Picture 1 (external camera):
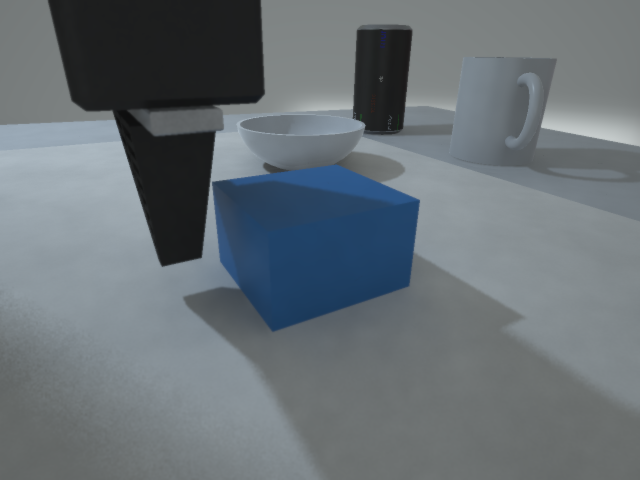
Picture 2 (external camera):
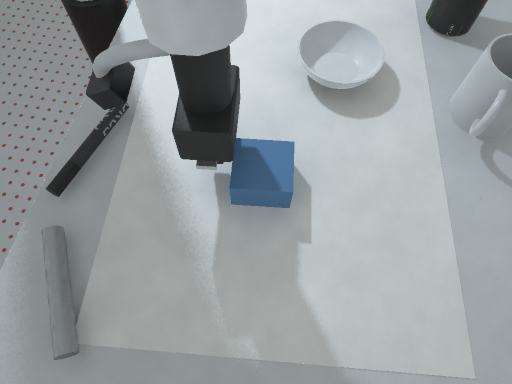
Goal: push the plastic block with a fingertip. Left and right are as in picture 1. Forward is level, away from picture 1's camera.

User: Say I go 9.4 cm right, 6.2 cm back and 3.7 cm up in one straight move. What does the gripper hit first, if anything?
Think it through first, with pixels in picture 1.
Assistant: Path of the gripper's tip: (180, 258) to (462, 246)
Height above the table: 1.4 cm to 5.1 cm
After 2.7 cm, a finger hits the plastic block at (243, 209).
Answer: The plastic block
